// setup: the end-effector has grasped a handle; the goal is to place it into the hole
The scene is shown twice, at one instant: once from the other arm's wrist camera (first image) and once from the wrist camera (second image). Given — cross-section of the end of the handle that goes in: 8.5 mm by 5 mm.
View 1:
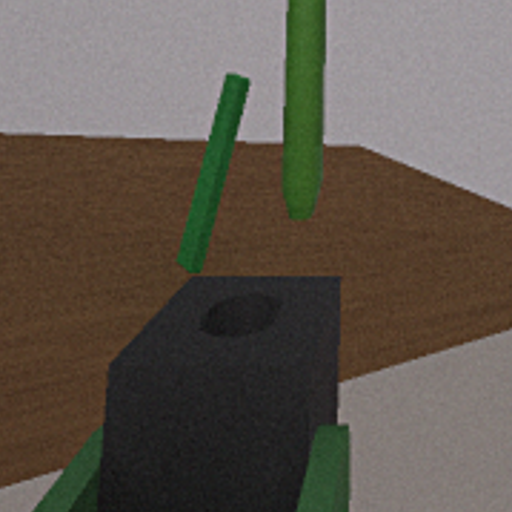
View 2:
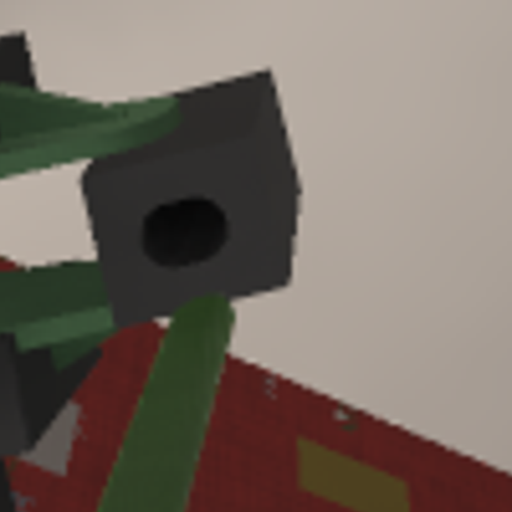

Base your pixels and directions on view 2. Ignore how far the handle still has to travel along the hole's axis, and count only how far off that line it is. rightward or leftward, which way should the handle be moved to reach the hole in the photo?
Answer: leftward
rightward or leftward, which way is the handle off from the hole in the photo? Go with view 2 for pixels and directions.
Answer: rightward
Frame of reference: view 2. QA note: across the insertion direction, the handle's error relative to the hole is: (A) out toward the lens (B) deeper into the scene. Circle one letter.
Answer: B
